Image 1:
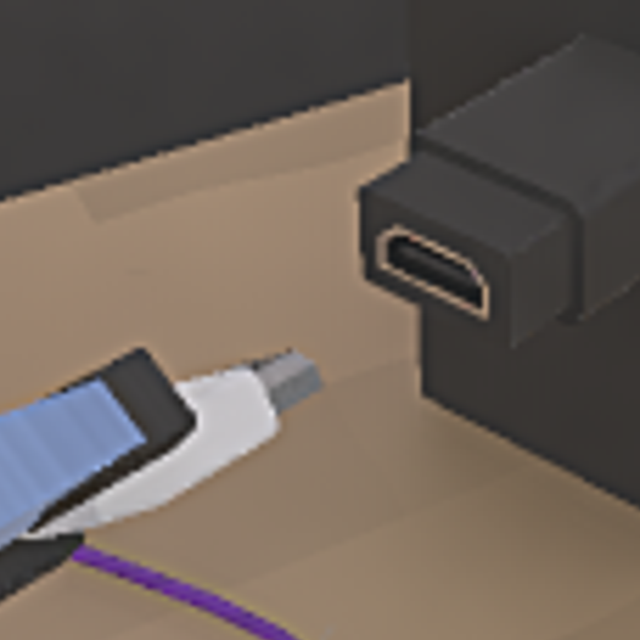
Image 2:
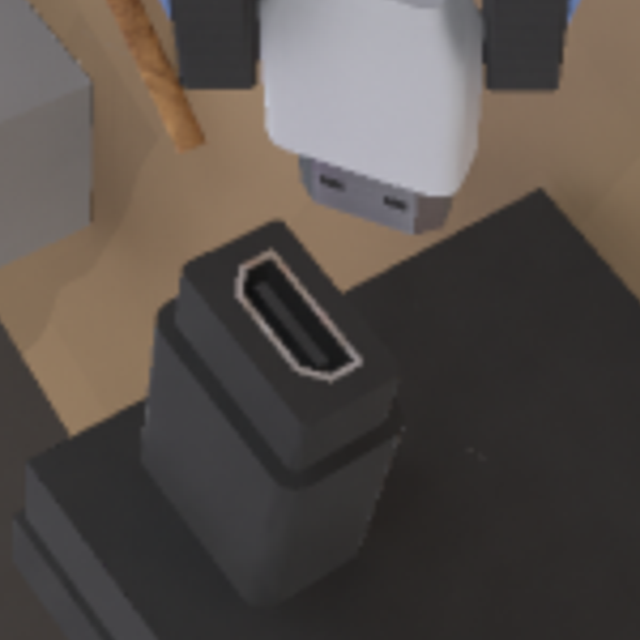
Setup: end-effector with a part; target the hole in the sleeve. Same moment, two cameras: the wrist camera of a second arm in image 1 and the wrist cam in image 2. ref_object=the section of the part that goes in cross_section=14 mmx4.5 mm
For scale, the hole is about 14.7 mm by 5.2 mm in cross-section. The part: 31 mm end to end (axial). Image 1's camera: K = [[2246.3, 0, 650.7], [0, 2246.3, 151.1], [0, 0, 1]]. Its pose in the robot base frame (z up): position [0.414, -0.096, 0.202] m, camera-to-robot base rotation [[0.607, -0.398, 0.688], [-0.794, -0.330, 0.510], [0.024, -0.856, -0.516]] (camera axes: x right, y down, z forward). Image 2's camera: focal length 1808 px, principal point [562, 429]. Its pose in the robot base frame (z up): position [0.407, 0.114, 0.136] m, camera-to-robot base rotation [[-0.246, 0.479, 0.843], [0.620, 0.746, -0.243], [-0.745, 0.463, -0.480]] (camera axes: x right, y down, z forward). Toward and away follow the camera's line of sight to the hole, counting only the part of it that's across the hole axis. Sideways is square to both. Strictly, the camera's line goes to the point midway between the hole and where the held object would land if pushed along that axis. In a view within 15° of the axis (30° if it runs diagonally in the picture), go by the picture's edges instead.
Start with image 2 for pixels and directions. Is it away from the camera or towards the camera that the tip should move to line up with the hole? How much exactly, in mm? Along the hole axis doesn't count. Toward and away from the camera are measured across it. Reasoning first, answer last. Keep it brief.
Image 2: tip at [373, 202], hole at [291, 319]
Image 1: tip at [272, 377], hole at [433, 267]
Let g be the gap along the axis, d the offset away from image 2's camera, and s the offset to the right in image 2
s ≈ 4.9 mm
In image 2 it looks 12.2 mm out along the axis: 0.54 g + 0.84 d - 0.02 s = 12.2
In image 1 it looks 20.2 mm out along the axis: 0.8 g + 0.02 d + 0.6 s = 20.2
Solving: g = 21.6 mm, d = 0.8 mm
So: Towards, 0.8 mm

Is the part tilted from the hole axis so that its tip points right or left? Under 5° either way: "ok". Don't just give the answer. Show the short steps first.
Tip at [373, 202]
20 mm back along its center line: [371, 60]
If it were straight, that would be at [411, 61]
The difference has a component of 38.3 px left
At about 12.18 px/mm, that's 38.3 / 12.18 = 3.1 mm
Its back end leans asin(3.1 / 20) = 9° that way, so its tip points right
So: Right

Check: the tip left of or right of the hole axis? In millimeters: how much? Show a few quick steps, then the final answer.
Tip at [373, 202], hole at [291, 319]
Gap along the axis ≈ 21.6 mm
Pushed straight in, it lands at [340, 325]
Its miss has a component of 48.2 px right
Scale that way ≈ 9.88 px/mm
Offset = 48.2 / 9.88 = 4.9 mm
So: Right, 4.9 mm

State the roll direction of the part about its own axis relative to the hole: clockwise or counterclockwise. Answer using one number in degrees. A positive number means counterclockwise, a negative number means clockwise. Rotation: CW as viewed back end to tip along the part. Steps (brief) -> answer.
Across its tip, its midline runs from [302, 179] to [444, 225]
Matched to the hole, that would run from [328, 152] to [419, 253]
So it's rolled about 32° counterclockwise
So: 32

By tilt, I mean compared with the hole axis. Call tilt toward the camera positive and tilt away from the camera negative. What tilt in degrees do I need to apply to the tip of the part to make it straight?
+2°

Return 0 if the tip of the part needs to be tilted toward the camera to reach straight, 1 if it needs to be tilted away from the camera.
0
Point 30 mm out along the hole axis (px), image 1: [231, 397]
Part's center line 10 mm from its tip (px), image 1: [206, 415]
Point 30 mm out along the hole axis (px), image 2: [332, 138]
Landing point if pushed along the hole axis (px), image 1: [413, 286]
